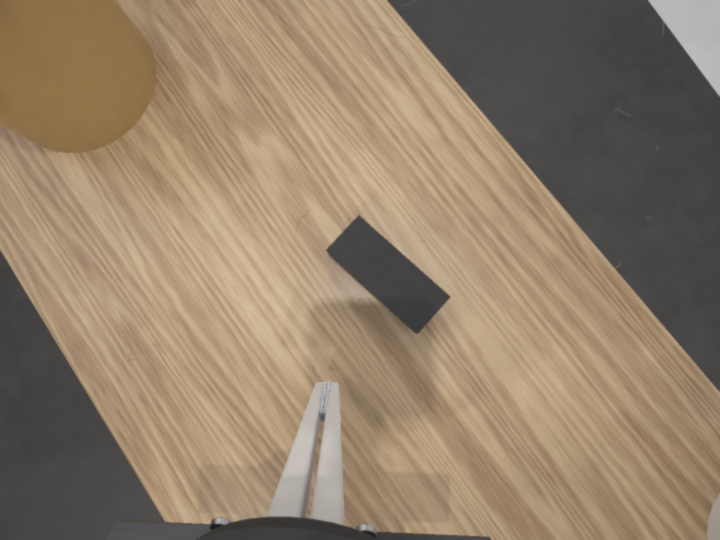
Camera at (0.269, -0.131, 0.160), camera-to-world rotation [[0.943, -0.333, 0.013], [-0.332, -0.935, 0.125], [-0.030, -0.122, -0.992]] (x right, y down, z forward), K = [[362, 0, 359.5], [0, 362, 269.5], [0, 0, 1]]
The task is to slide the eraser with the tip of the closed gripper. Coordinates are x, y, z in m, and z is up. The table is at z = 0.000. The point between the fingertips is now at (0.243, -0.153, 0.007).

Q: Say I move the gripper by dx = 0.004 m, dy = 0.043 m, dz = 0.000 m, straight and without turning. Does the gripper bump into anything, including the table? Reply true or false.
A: false
